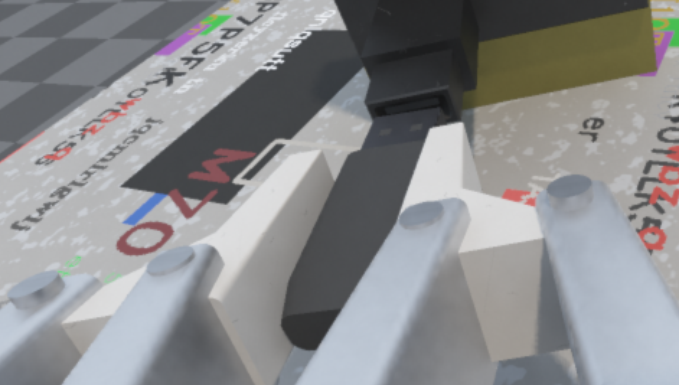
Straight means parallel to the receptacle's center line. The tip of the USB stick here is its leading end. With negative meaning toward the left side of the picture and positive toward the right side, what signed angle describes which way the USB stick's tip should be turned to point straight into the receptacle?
-5°
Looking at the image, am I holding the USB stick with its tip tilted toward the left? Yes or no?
No
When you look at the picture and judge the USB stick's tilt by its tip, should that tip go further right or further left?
The tip should go further left.
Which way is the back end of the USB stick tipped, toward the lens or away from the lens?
Toward the lens
